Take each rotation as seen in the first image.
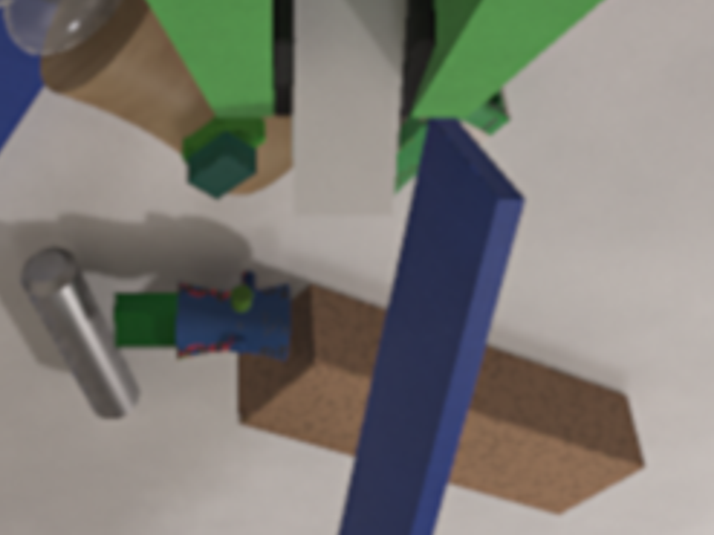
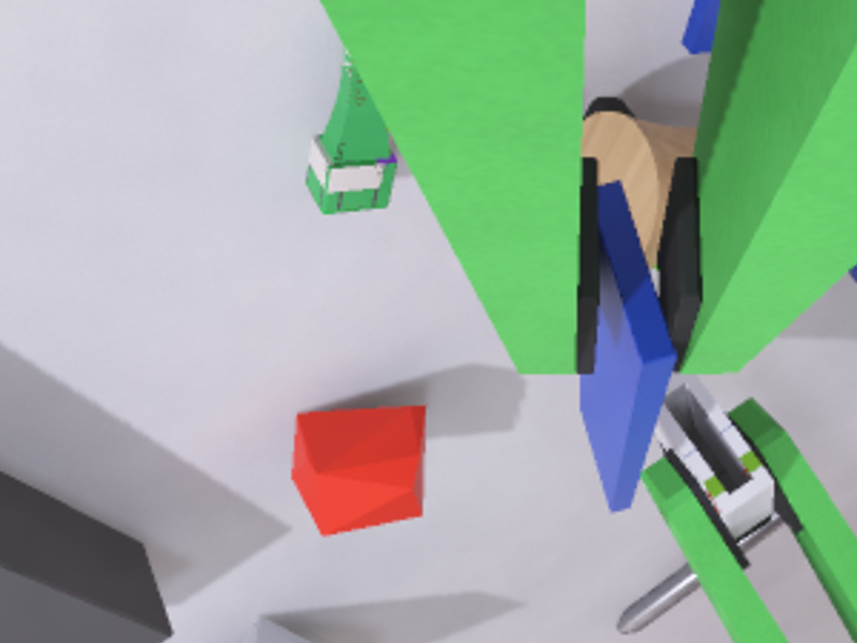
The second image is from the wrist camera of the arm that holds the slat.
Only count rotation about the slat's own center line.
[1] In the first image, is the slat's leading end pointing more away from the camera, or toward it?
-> toward
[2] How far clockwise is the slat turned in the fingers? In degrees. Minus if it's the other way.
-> 16
